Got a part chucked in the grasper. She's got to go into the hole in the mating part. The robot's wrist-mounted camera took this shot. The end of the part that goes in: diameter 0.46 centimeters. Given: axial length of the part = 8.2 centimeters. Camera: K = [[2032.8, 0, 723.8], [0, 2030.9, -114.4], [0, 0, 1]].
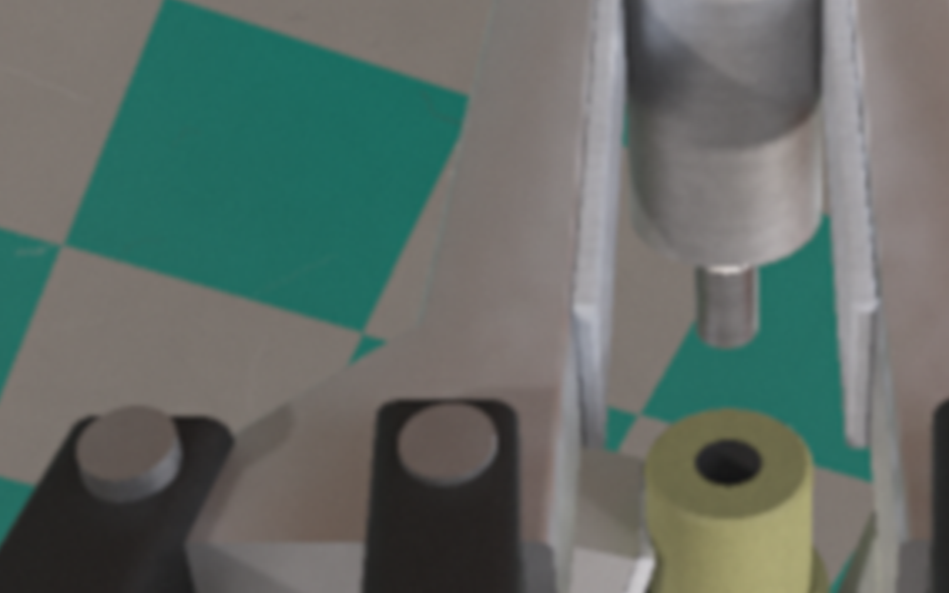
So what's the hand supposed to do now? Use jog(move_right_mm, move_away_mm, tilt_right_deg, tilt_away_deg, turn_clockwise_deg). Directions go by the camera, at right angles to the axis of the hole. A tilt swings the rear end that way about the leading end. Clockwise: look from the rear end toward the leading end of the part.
jog(0.1, 0.0, 0, 0, 0)
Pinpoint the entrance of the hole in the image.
[728, 462]
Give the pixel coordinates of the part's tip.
[726, 328]
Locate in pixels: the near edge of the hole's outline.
[728, 486]
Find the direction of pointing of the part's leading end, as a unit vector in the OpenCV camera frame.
[0.01, 0.90, 0.44]
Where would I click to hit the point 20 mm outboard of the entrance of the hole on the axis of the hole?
[727, 249]
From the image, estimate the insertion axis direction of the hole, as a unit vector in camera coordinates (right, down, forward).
[0.00, 0.90, 0.45]
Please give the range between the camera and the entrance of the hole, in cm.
16.1 cm
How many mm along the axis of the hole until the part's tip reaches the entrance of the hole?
12.8 mm
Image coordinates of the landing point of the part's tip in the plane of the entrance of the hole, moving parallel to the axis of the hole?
[727, 462]
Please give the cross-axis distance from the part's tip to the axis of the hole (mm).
0.1
